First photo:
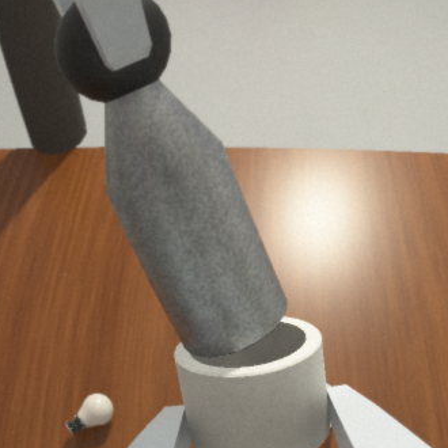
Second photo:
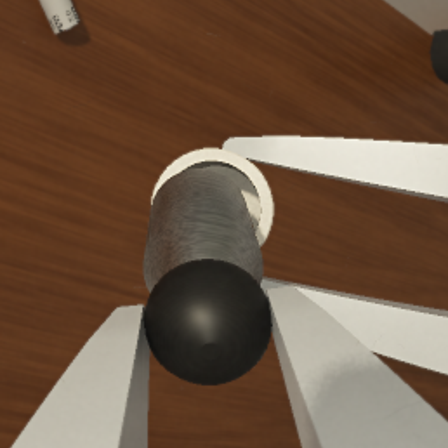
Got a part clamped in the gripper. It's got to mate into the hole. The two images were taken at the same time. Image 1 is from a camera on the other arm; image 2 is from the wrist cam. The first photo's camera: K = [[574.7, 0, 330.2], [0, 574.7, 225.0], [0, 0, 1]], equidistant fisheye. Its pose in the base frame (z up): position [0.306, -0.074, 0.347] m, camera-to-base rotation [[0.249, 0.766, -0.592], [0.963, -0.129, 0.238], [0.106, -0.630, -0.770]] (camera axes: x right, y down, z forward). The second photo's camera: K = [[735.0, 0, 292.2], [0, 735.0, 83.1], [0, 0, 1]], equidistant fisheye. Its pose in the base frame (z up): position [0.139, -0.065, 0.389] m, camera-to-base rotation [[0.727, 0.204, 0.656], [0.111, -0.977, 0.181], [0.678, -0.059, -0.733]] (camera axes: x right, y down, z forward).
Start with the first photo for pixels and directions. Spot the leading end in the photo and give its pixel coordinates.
(235, 322)
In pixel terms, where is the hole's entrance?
(247, 341)
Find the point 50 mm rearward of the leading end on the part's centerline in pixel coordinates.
(135, 99)
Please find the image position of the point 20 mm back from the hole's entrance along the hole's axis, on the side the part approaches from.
(235, 249)
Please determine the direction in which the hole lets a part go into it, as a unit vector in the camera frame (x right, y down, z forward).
[0.08, 0.98, 0.20]
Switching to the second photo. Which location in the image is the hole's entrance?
(211, 209)
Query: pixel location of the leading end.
(199, 215)
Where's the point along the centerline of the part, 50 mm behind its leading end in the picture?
(205, 296)
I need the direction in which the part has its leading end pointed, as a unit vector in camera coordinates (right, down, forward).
[-0.15, -0.12, 0.98]
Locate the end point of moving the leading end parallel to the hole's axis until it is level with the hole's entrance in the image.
(200, 215)
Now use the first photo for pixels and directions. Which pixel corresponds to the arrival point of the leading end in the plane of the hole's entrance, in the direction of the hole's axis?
(237, 338)
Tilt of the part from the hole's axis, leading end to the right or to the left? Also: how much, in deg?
right, 16°
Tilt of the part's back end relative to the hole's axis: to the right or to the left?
left
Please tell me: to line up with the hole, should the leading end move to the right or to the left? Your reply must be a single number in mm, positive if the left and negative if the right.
-2.0
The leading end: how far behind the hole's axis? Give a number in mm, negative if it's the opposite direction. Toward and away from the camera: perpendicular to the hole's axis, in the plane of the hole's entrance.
2.6
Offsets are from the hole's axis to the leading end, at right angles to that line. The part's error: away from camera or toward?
Away from the camera.
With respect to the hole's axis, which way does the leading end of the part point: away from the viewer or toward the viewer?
away
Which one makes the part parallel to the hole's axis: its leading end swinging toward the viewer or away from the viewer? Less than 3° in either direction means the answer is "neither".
toward
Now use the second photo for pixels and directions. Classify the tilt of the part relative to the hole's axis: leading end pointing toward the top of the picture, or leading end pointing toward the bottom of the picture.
up
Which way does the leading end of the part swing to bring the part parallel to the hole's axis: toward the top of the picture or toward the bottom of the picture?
down
